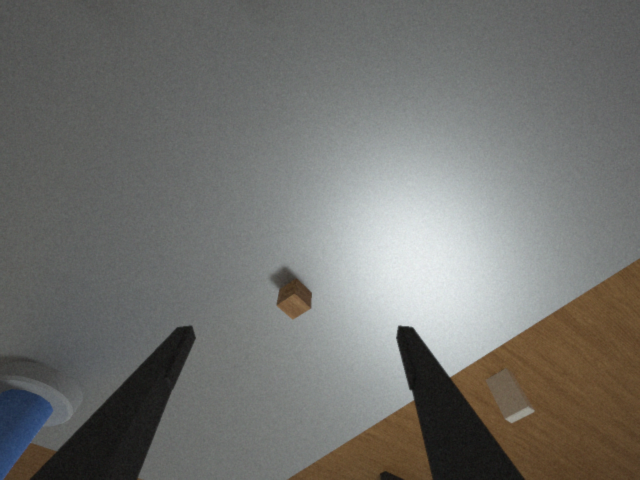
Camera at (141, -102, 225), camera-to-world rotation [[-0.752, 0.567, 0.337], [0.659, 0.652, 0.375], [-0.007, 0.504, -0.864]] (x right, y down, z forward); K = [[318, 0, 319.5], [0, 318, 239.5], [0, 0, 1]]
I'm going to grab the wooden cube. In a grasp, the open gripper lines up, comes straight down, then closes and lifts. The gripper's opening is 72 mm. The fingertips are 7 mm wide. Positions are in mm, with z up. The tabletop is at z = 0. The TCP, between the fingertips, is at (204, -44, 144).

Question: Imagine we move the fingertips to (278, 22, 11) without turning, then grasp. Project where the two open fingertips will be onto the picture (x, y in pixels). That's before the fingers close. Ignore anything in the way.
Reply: (255, 297) and (337, 297)

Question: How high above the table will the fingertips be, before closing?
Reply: 11 mm

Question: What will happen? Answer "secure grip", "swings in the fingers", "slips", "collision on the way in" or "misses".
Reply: secure grip

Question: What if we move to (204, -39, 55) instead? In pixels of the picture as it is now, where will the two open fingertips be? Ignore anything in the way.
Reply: (252, 225) and (371, 224)

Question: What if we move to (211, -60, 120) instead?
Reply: (173, 273) and (349, 272)

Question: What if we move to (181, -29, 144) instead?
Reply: (271, 322) and (478, 322)

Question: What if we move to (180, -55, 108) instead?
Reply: (239, 225) and (413, 224)

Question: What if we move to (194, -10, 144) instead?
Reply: (282, 366) and (469, 366)

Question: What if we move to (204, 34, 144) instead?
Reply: (334, 425) and (495, 426)

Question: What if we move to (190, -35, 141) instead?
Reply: (242, 320) and (444, 320)

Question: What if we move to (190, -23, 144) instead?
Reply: (265, 344) and (462, 344)
